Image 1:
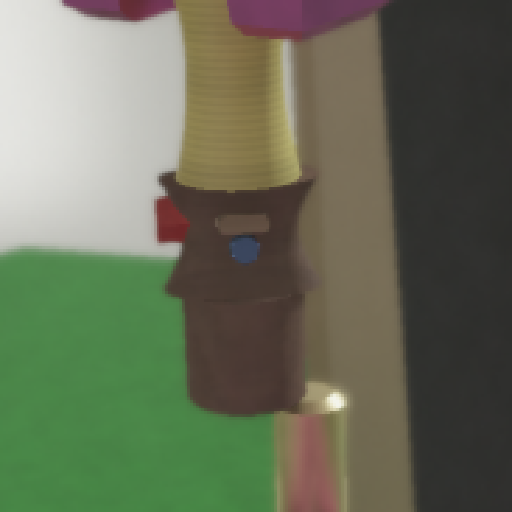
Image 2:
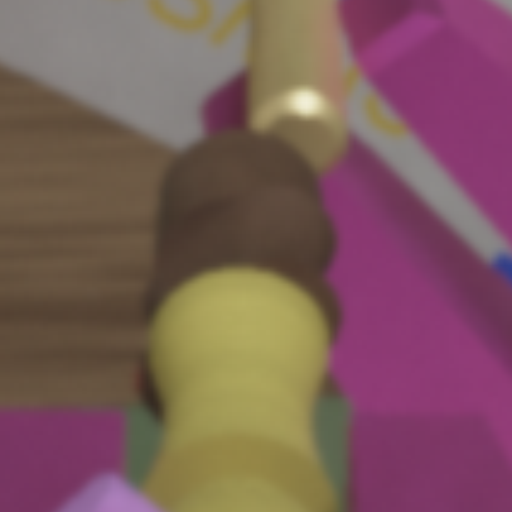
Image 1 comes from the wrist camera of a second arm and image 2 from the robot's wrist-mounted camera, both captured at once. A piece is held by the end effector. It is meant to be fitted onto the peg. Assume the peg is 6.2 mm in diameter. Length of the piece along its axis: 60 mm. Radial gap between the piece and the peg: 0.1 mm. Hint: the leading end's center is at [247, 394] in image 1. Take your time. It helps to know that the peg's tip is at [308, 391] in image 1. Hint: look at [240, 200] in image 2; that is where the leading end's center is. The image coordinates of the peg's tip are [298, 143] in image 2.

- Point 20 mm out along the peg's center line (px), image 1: [302, 165]
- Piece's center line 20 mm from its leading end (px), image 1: [238, 166]
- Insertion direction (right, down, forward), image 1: [0.02, 0.92, 0.38]
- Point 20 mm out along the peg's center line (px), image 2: [304, 295]
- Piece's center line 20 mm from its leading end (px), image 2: [239, 355]
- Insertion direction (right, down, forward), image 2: [-0.03, -0.44, 0.90]
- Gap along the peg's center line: 0.2 mm
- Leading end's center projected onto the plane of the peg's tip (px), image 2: [240, 199]
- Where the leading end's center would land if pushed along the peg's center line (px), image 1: [247, 396]
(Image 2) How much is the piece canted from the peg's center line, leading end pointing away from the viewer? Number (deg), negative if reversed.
0
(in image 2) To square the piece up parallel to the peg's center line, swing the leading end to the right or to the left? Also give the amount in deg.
0°
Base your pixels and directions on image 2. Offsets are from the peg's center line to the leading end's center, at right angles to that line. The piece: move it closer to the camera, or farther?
Closer
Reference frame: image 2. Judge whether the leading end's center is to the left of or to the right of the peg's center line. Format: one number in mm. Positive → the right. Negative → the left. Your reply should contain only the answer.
-3.7
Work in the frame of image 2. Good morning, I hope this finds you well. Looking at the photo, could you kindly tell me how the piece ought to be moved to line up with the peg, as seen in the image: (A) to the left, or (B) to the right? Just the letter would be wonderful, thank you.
B
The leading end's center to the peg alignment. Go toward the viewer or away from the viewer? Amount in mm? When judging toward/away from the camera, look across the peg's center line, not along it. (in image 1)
0.6 mm away
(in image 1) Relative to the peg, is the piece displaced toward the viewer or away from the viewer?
Toward the viewer
